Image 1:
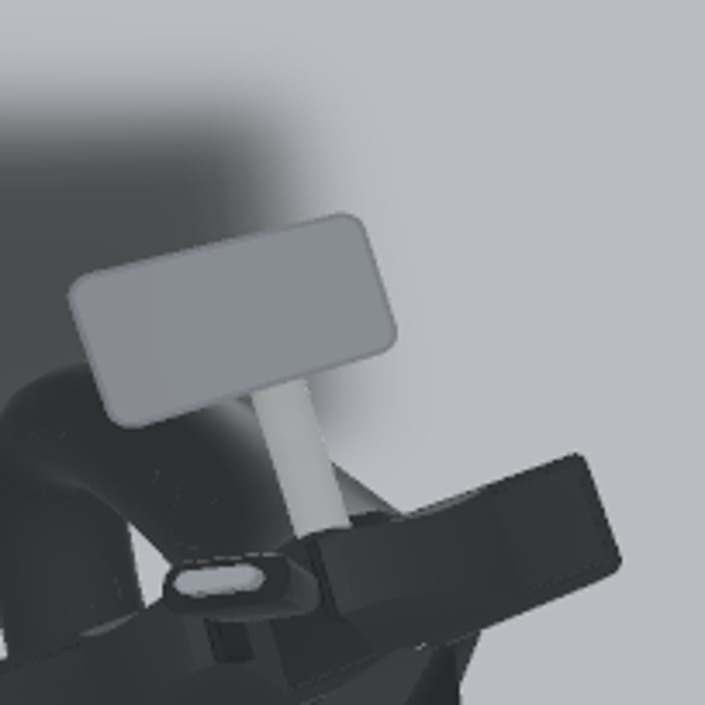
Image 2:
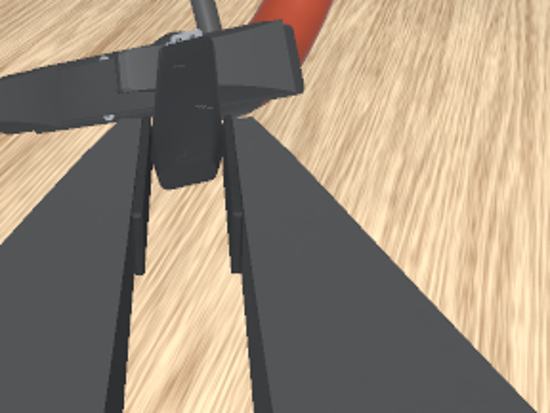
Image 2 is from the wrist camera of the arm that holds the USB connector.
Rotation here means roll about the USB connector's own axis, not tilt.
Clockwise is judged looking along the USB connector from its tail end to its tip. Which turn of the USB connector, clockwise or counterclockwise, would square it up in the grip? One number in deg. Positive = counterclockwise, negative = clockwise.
-16
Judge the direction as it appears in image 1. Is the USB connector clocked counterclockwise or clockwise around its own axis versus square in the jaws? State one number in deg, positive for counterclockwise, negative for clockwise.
-16
